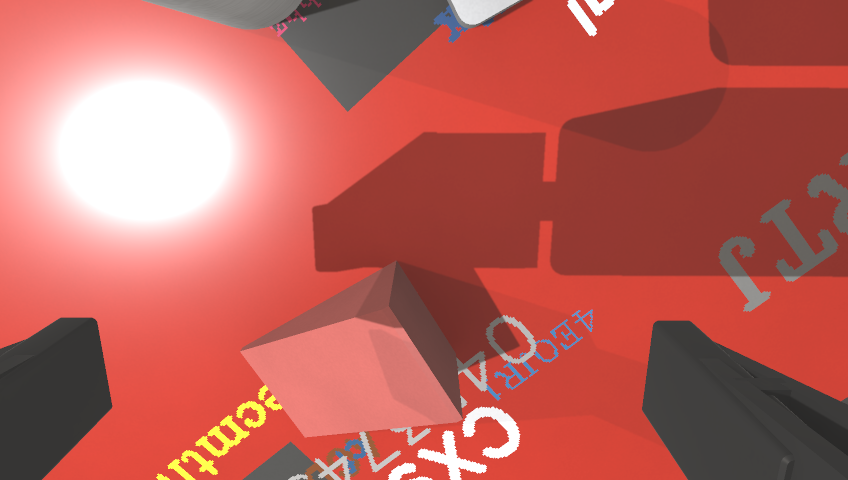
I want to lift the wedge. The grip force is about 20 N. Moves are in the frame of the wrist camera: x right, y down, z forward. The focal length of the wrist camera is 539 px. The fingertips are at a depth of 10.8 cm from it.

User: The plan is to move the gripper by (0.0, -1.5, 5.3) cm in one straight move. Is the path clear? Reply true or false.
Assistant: true
